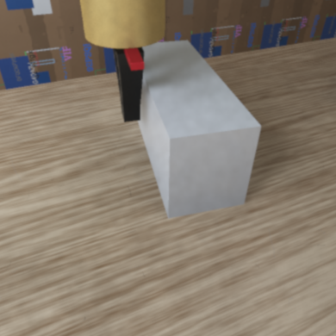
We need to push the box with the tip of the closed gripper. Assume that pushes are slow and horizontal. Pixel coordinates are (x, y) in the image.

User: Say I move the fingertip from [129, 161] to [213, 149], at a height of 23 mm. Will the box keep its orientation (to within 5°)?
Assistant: No.
